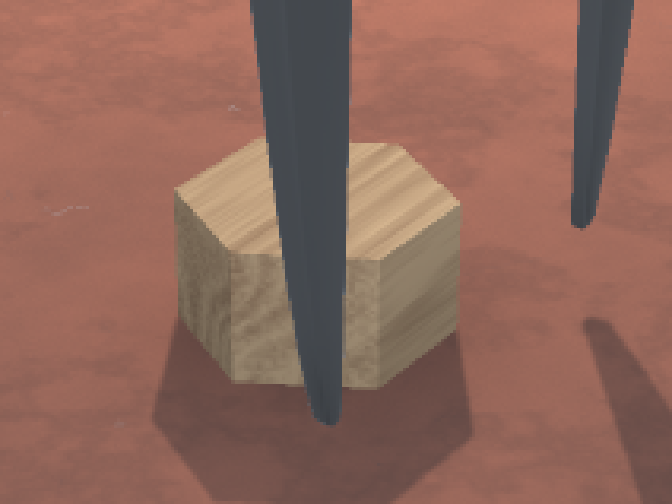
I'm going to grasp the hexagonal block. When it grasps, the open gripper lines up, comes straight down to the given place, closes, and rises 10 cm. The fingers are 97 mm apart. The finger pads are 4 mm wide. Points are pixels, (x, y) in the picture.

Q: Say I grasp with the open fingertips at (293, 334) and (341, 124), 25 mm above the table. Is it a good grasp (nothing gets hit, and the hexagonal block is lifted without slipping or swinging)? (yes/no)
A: yes
